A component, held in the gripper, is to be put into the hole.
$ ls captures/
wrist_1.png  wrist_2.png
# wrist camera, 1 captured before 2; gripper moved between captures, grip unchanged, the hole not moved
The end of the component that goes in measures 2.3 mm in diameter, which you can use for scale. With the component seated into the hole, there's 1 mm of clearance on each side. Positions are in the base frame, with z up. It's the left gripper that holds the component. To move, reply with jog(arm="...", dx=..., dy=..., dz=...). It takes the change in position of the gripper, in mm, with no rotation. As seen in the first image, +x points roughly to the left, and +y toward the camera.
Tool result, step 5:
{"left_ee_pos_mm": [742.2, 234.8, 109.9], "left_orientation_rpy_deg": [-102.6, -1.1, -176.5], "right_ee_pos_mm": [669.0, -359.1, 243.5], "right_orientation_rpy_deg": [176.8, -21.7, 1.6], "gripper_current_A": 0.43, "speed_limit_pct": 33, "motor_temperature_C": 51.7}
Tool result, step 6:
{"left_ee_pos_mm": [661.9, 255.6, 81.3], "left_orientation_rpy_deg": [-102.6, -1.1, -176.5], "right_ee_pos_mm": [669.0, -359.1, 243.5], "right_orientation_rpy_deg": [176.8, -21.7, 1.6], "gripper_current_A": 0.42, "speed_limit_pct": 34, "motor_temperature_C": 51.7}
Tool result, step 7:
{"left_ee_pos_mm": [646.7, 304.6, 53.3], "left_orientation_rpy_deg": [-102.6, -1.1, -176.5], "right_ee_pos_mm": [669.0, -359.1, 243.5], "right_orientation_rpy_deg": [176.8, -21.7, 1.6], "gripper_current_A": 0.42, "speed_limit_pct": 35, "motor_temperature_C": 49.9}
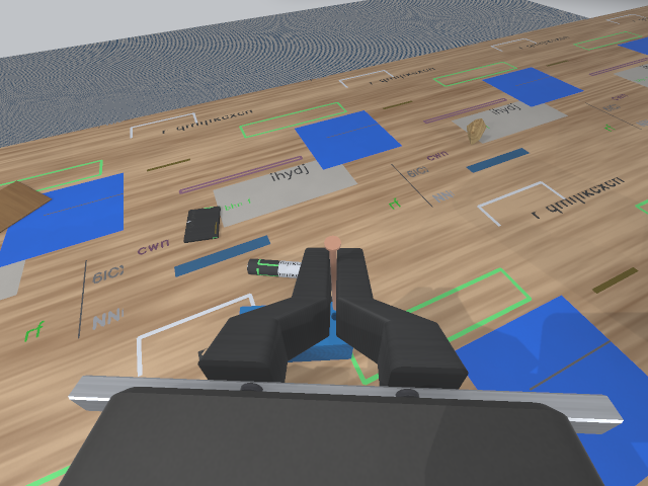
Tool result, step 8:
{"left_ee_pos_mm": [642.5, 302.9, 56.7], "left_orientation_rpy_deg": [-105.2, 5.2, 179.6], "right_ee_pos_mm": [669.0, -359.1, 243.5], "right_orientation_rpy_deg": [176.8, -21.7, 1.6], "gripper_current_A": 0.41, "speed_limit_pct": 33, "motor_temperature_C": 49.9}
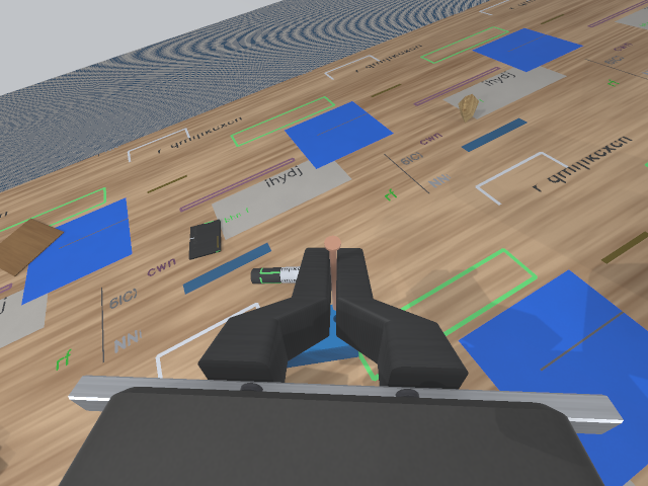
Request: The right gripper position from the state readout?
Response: [669.0, -359.1, 243.5]
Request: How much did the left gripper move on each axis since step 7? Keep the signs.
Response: [-4.2, -1.7, 3.4]
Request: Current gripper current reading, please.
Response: 0.41 A
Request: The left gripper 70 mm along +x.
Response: jog(arm="left", dx=70.0, dy=0.0, dz=0.0)
